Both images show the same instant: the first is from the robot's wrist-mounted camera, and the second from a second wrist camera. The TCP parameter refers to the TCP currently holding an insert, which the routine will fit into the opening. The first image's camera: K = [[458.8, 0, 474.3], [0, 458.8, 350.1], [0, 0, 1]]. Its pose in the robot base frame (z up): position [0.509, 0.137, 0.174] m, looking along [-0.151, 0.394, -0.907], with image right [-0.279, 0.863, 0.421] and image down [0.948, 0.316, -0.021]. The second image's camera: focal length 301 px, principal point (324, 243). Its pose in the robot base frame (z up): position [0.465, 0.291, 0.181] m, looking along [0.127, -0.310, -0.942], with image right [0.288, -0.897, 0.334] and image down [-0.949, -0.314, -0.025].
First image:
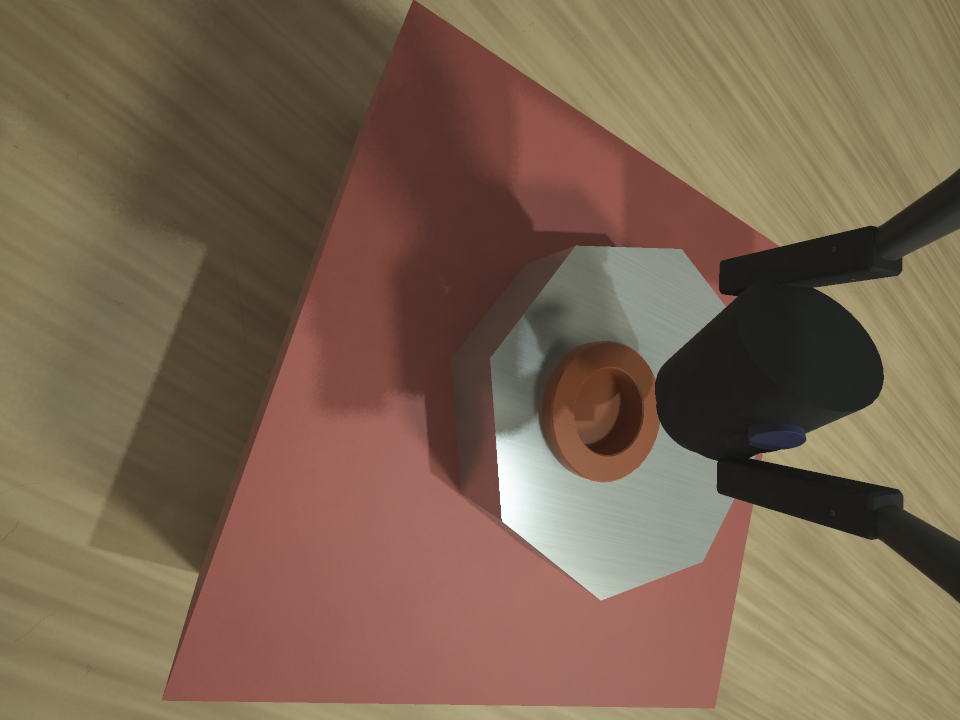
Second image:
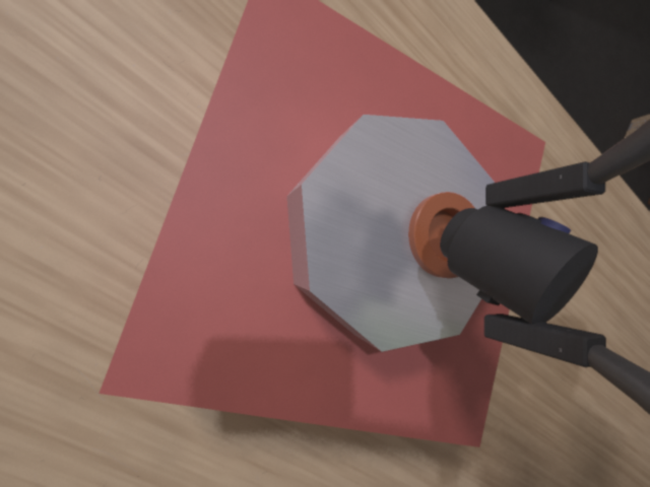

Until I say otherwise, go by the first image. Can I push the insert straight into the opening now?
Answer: No. Tilt the insert's rear end 26° toward the bottom of the picture and 19° to the far side, pivoting on its leading end. Move the insert 0.002 m toward the bottom of the picture and 0.010 m to the near side. Then guide it straight in.
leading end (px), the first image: (693, 415)
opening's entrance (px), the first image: (610, 411)
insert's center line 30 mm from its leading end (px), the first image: (798, 346)
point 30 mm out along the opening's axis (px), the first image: (726, 428)
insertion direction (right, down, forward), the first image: [-0.42, 0.02, 0.91]
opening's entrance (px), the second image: (451, 234)
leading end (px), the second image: (459, 232)
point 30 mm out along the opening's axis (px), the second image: (525, 229)
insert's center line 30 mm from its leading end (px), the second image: (556, 282)
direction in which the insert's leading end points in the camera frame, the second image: [-0.49, -0.45, 0.74]
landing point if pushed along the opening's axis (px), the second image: (429, 234)
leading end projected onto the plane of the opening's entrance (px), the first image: (642, 408)

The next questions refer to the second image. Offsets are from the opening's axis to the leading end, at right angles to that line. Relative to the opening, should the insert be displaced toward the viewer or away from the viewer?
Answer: Away from the viewer

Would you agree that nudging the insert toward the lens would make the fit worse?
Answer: Yes
